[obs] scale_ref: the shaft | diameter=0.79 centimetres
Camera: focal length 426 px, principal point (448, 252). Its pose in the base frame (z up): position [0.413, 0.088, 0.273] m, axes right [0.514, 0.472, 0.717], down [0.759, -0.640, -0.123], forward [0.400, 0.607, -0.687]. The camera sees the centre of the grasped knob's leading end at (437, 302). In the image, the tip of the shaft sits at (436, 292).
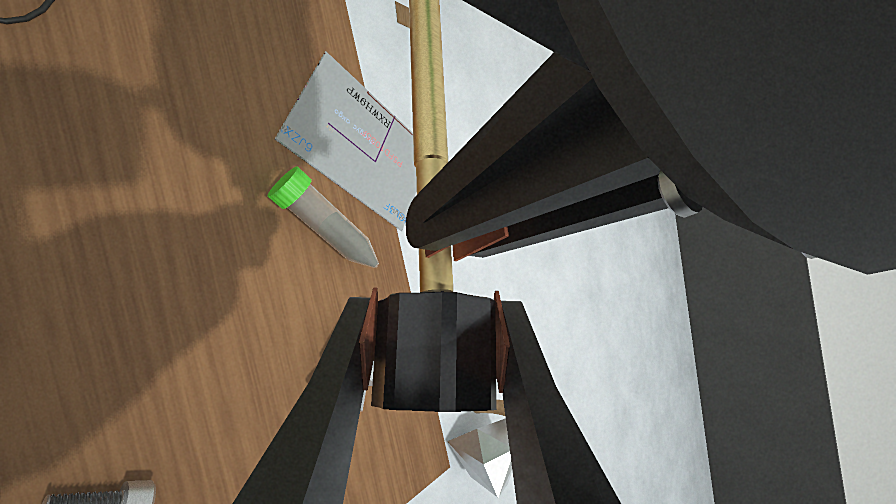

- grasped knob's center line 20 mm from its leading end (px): (435, 393)
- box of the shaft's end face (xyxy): [420, 289, 453, 296]
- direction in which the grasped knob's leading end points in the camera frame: [0.02, -0.96, 0.28]
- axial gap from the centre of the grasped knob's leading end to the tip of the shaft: 2 mm
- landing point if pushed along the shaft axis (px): (437, 292)
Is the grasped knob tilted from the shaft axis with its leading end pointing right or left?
right
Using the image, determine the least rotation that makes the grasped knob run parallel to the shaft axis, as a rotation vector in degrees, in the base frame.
[-2, -2, 3]
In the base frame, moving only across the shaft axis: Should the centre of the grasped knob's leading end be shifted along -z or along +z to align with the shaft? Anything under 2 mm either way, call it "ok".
ok
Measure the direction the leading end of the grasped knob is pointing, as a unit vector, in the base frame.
[-0.60, 0.79, -0.06]
